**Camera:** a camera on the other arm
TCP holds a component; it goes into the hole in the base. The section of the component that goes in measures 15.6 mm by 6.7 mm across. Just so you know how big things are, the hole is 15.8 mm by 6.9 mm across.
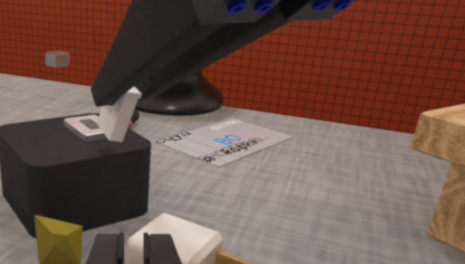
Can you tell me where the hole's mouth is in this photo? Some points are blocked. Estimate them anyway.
(90, 123)
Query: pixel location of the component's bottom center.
(109, 132)
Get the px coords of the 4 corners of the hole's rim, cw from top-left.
(77, 120), (90, 118), (104, 127), (91, 129)
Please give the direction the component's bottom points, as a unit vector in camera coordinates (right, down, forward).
[-0.32, 0.83, 0.45]
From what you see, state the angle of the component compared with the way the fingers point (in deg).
42°
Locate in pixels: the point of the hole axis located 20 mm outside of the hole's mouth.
(90, 83)
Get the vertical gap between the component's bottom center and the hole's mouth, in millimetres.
4.6 mm
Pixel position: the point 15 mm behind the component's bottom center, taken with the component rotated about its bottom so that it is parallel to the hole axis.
(109, 99)
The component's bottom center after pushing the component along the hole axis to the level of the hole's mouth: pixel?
(109, 142)
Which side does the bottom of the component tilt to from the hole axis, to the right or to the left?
Left
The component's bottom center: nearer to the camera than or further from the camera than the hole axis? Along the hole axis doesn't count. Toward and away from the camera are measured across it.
Nearer
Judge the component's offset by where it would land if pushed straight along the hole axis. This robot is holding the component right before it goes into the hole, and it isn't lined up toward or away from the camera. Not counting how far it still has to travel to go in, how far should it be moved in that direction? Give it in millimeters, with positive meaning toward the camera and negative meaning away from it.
-25.6 mm
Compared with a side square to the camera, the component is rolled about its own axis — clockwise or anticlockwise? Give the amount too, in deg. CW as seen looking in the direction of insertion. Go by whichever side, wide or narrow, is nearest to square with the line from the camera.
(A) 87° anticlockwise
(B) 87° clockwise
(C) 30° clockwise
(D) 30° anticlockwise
D
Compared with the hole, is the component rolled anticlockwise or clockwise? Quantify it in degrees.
Clockwise, 4°
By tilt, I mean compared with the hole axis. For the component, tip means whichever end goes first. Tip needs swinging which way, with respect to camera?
Toward the camera.
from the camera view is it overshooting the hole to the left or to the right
to the right
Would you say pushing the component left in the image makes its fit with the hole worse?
No
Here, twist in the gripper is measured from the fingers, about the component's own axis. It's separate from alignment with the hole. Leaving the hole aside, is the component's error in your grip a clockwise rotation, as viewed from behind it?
Yes
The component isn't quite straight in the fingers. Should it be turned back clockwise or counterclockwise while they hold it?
It should be turned back counterclockwise, 5 degrees.
